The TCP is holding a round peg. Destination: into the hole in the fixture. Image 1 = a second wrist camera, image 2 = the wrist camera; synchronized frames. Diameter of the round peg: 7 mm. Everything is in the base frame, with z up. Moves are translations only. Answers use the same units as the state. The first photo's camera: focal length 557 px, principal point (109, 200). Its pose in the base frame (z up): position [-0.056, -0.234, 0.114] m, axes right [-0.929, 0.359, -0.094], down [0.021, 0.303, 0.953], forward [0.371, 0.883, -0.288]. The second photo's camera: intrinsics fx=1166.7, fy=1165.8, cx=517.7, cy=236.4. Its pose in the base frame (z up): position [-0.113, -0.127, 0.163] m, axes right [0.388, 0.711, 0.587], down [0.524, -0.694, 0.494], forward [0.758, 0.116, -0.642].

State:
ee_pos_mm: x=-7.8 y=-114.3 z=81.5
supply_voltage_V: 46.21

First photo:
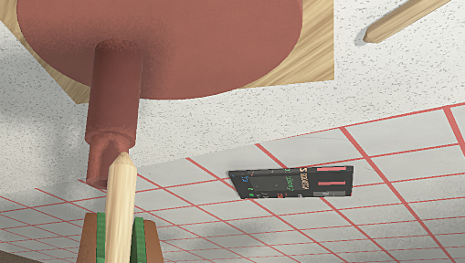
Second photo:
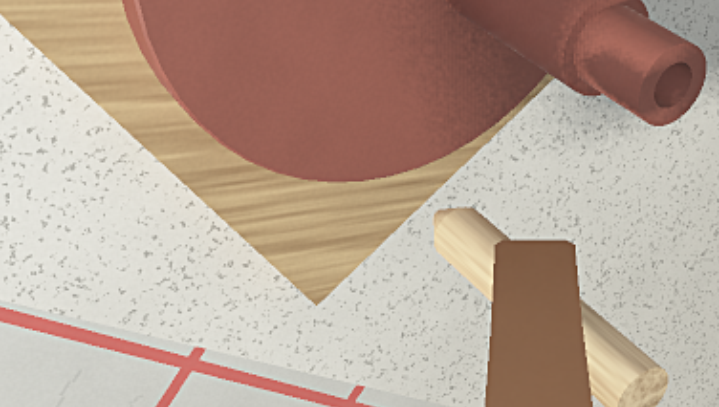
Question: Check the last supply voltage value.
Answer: 46.21 V

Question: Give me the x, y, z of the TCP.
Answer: x=-7.8 y=-114.3 z=81.5

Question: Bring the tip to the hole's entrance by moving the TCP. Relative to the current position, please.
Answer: x=21.2 y=39.3 z=-6.5
